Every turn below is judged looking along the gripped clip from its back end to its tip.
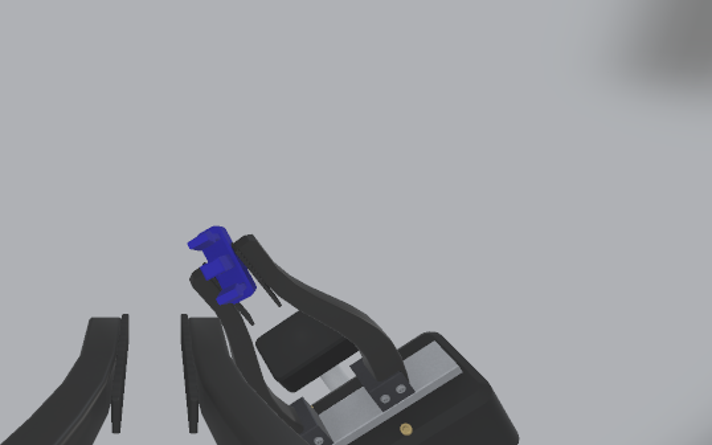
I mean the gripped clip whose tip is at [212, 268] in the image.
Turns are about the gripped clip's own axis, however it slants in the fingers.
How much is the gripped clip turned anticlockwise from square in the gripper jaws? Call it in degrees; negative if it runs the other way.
8

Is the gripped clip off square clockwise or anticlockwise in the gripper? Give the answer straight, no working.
Anticlockwise
